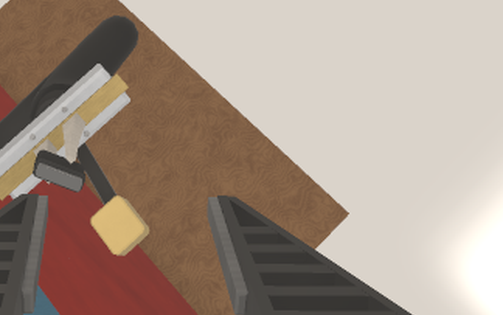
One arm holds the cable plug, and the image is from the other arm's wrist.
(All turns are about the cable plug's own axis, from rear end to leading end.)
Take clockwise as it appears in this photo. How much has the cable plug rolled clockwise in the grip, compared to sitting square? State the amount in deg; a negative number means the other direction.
-27
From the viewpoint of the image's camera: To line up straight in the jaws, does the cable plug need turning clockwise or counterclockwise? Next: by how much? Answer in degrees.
clockwise, 27 deg
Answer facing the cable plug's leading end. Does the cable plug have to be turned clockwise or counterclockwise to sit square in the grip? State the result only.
clockwise
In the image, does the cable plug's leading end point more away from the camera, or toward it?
toward
